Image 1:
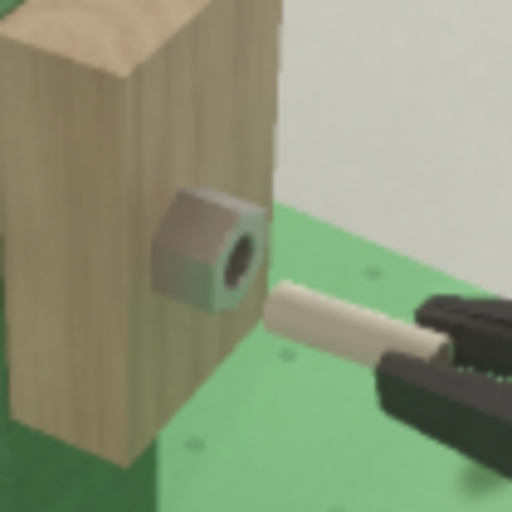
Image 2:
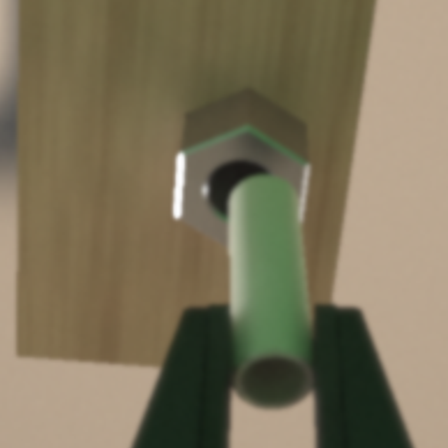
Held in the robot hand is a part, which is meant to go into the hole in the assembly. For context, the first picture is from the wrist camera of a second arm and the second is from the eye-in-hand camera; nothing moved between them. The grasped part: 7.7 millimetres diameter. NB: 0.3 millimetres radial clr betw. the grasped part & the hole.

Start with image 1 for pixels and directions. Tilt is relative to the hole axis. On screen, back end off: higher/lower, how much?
Higher, 2°
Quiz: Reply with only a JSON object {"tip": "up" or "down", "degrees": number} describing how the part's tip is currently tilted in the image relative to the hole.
{"tip": "down", "degrees": 2}
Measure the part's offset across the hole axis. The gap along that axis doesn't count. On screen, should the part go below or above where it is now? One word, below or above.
above
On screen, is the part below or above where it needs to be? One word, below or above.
below
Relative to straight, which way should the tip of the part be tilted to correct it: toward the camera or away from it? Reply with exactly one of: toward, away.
toward
